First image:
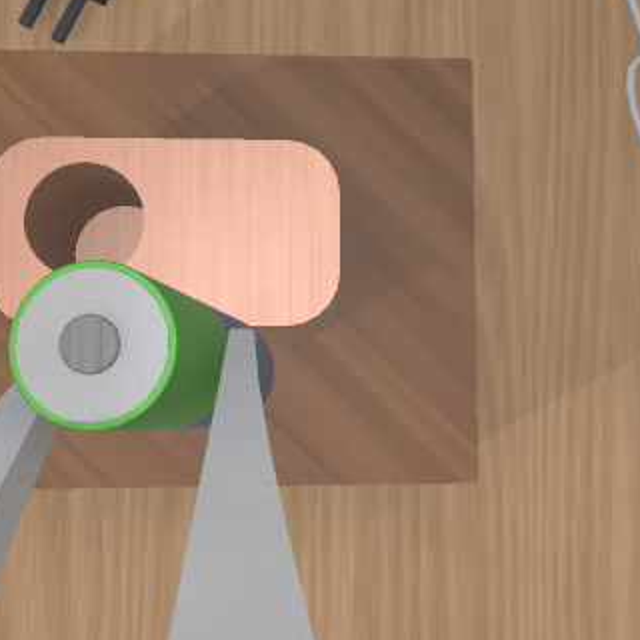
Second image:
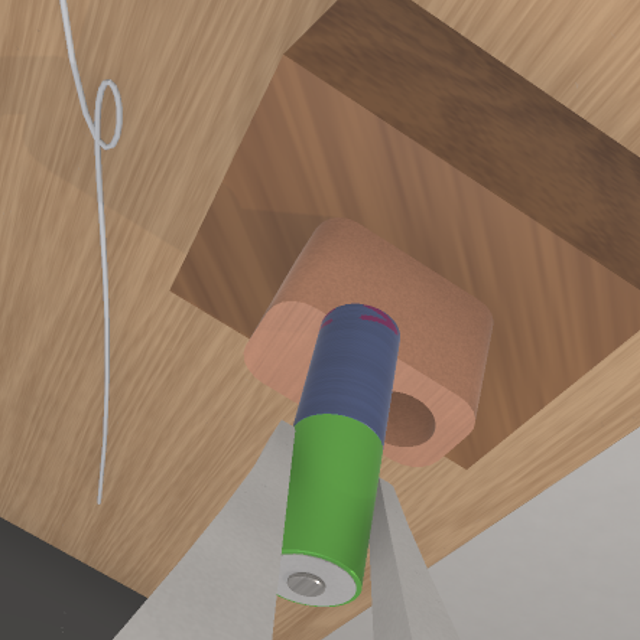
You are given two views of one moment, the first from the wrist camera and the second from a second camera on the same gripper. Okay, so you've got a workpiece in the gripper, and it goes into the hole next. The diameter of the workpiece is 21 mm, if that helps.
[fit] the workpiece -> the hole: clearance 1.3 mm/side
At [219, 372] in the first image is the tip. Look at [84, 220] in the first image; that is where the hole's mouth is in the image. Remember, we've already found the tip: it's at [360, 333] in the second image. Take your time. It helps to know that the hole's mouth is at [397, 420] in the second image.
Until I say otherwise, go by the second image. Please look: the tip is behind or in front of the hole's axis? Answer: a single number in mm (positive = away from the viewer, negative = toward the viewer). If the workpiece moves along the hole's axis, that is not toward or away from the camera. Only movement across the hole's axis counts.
-38
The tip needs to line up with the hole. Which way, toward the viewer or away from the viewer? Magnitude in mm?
38 mm away
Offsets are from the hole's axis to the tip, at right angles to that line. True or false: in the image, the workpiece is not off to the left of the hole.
False
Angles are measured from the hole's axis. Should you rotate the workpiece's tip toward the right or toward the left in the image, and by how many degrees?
Toward the right, 6.7°
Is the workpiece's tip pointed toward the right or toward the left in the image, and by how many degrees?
Toward the left, 6.7°
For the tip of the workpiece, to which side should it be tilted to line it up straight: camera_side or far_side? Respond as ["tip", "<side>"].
["tip", "far_side"]
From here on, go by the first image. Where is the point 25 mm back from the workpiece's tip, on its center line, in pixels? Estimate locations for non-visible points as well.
[185, 365]
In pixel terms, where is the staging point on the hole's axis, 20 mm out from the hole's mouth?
[59, 199]
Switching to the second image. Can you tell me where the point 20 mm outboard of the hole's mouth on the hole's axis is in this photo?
[382, 469]
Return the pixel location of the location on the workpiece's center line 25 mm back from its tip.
[344, 405]
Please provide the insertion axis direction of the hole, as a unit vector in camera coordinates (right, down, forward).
[0.28, -0.62, 0.74]
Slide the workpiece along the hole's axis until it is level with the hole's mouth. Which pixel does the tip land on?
[369, 309]
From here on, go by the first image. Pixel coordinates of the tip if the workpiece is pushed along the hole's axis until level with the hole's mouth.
[224, 374]
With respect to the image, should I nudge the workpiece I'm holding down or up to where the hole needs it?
up
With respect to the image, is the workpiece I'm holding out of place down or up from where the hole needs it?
down
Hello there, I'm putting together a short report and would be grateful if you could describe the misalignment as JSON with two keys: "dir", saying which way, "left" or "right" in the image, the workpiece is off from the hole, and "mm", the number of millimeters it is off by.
{"dir": "right", "mm": 28}
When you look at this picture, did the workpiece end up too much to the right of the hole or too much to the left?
right
